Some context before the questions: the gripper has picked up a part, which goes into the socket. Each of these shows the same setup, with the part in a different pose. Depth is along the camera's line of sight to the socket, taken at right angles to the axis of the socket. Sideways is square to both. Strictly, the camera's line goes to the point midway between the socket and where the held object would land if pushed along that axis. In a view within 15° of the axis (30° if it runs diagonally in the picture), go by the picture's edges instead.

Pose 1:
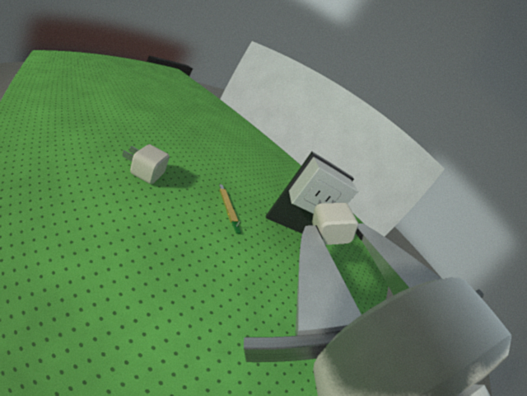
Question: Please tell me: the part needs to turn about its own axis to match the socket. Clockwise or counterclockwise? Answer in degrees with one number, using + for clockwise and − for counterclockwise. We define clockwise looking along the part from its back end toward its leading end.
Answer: +30
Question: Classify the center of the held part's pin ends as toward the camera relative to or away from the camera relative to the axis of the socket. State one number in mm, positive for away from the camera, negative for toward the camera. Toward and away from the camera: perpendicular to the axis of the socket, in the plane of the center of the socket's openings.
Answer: +2.6
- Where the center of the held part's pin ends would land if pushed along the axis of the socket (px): [324, 198]
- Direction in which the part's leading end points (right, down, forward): [-0.01, -0.56, 0.83]

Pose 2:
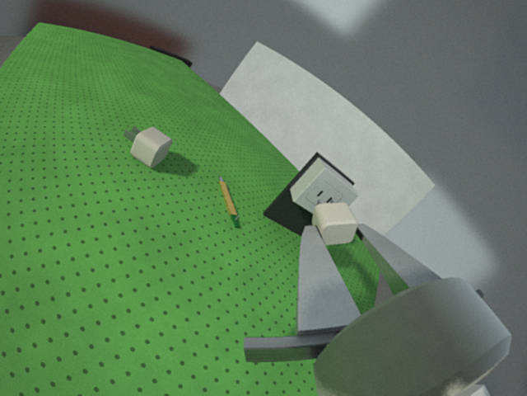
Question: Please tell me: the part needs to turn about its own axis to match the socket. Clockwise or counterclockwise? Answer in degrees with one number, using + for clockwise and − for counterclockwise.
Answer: +37
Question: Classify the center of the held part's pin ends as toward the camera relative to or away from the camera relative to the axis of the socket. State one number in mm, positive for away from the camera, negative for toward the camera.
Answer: 0.0
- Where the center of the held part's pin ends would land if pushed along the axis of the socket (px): [322, 197]
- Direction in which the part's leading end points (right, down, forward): [-0.05, -0.57, 0.82]
